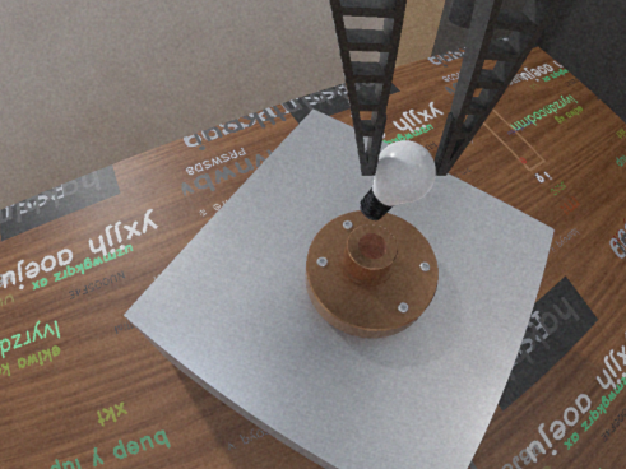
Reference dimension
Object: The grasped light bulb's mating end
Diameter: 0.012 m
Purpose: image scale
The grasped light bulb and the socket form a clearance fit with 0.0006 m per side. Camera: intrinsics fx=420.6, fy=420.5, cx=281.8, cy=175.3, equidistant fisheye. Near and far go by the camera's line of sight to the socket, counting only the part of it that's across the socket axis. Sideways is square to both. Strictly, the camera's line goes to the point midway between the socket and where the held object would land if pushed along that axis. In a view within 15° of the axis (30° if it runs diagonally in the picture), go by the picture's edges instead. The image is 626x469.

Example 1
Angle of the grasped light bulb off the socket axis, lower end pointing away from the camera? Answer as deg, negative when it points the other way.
-10
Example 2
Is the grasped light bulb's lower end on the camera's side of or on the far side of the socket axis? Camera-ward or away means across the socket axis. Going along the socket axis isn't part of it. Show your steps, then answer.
Lower end at (370, 209), socket at (372, 245)
Gap along the axis ≈ 18.7 mm
Pushed straight in, it lands at (363, 232)
Its miss has a component of 10.1 px away from the camera
Scale that way ≈ 1.87 px/mm
Offset = 10.1 / 1.87 = 5.4 mm
So: Far side
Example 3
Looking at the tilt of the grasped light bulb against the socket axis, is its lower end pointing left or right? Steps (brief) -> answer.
Lower end at (370, 209)
30 mm back along its center line: (410, 165)
If it were straight, that would be at (384, 163)
The difference has a component of 25.6 px right
At about 2.67 px/mm, that's 25.6 / 2.67 = 9.6 mm
Its rear end leans asin(9.6 / 30) = 19° that way, so its lower end points left
So: Left
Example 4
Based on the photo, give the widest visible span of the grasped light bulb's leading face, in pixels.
27
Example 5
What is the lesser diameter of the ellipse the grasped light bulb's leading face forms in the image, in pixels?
18
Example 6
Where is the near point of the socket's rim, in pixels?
(368, 258)
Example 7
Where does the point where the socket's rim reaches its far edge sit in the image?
(376, 234)
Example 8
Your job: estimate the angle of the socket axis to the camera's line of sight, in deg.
31
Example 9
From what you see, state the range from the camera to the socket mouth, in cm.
19.1 cm
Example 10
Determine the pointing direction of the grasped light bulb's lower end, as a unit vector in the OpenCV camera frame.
[-0.36, 0.60, 0.72]
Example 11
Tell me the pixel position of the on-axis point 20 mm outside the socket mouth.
(381, 222)
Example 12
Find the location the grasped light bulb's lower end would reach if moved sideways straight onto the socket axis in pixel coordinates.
(380, 224)
